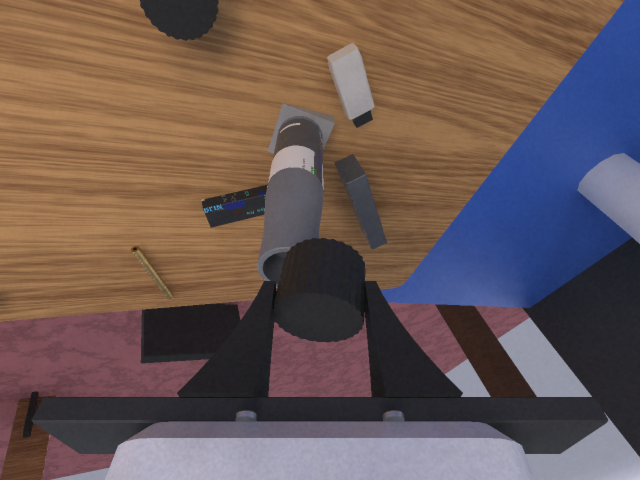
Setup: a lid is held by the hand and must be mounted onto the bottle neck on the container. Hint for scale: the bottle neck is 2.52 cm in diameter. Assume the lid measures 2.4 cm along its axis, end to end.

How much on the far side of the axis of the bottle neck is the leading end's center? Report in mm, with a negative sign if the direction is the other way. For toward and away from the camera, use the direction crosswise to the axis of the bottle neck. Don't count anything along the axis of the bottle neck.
-7.9
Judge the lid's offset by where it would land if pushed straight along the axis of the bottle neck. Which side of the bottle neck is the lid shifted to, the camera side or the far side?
The camera side, 7.9 mm.
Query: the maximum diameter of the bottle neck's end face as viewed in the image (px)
59
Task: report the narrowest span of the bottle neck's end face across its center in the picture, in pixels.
40
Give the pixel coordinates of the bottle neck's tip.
(287, 269)
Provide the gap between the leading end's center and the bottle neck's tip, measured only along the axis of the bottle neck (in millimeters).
4.6
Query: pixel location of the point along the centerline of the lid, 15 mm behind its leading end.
(320, 298)
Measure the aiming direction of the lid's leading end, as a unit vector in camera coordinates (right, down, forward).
[0.11, -0.72, 0.69]
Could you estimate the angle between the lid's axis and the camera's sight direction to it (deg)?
51
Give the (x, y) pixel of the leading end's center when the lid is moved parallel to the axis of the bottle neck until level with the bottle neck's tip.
(324, 257)
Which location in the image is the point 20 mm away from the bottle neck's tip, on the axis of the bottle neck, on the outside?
(284, 310)
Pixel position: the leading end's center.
(324, 266)
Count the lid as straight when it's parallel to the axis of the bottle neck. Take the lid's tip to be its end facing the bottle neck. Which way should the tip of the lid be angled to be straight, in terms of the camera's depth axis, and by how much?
Away from the camera, 4°
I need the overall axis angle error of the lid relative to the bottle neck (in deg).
7
